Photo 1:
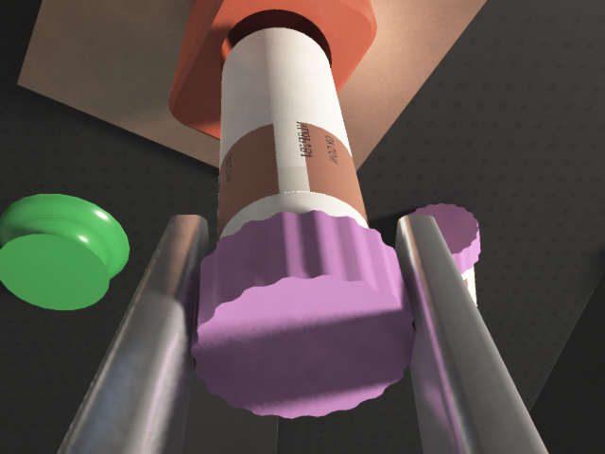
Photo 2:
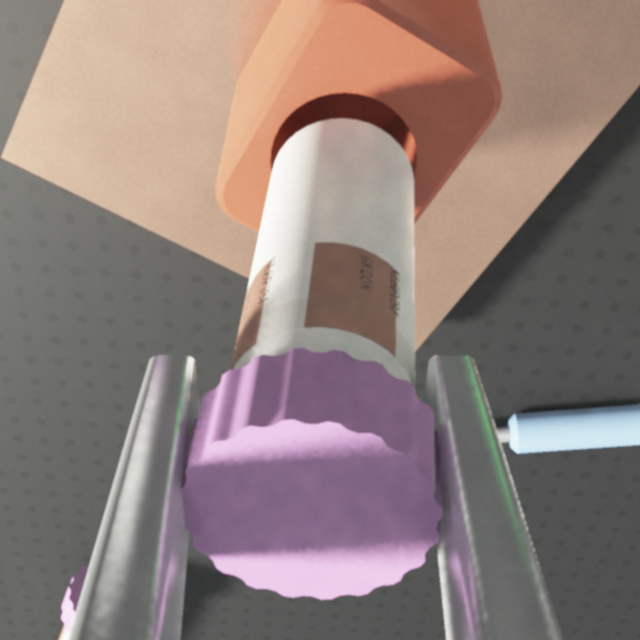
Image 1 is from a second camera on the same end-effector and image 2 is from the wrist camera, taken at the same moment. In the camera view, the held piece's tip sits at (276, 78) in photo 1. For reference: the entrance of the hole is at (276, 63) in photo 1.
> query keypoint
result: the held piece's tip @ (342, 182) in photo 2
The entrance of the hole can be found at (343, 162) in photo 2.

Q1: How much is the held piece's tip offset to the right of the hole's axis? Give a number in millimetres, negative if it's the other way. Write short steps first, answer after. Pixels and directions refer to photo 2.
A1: Leading end at (342, 182), hole at (343, 162)
Gap along the axis ≈ 8.3 mm
Pushed straight in, it lands at (343, 163)
Its miss has a component of 0.4 px left
Scale that way ≈ 4.79 px/mm
Offset = 0.4 / 4.79 = 0.1 mm
So: -0.1

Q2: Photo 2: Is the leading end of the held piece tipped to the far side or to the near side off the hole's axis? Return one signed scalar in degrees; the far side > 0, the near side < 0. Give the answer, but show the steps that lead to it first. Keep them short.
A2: If it were straight, the held piece would be seen about 29° from end-on
It's seen about 29° from end-on
Its tail end leans 29 - 29 = 0°
So: 0

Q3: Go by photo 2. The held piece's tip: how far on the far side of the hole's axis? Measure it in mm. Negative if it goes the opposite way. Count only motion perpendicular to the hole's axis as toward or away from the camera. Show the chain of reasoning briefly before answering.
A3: Photo 2: leading end at (342, 182), hole at (343, 162)
Photo 1: leading end at (276, 78), hole at (276, 63)
Let g be the gap along the axis, d the offset away from photo 2's camera, and s the offset to the right in photo 2
s ≈ -0.1 mm
In photo 2 it looks 3.9 mm out along the axis: 0.47 g + 0.88 d = 3.9
In photo 1 it looks 3.7 mm out along the axis: 0.46 g - 0.89 d + 0.03 s = 3.7
Solving: g = 8.2 mm, d = 0.1 mm
So: 0.1

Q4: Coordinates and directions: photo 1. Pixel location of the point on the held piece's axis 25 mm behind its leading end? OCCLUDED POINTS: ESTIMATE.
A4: (282, 129)

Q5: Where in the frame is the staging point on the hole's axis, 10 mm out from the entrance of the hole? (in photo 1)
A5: (276, 81)

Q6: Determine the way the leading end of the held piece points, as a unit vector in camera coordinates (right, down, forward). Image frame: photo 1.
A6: [-0.08, -0.66, 0.75]

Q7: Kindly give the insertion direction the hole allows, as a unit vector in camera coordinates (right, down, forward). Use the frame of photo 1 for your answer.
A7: [-0.04, -0.66, 0.75]

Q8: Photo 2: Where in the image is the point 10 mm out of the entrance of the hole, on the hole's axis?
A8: (343, 186)

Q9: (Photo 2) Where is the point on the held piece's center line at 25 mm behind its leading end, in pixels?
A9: (335, 250)

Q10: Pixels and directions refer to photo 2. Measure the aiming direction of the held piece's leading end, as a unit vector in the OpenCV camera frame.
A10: [0.08, -0.67, 0.74]

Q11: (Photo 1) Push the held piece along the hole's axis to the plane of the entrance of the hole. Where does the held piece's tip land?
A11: (276, 63)
